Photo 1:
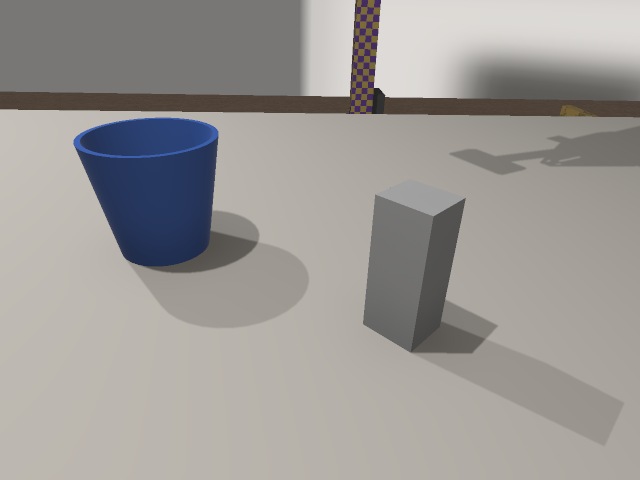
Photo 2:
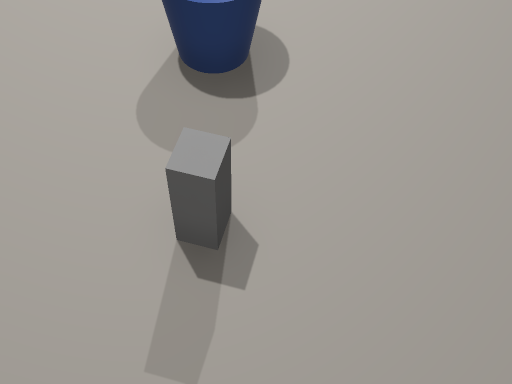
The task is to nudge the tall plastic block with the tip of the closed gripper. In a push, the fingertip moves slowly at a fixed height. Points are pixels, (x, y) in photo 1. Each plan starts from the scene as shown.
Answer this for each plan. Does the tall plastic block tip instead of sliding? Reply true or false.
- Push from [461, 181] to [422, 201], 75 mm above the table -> true
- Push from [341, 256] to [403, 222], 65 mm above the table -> true
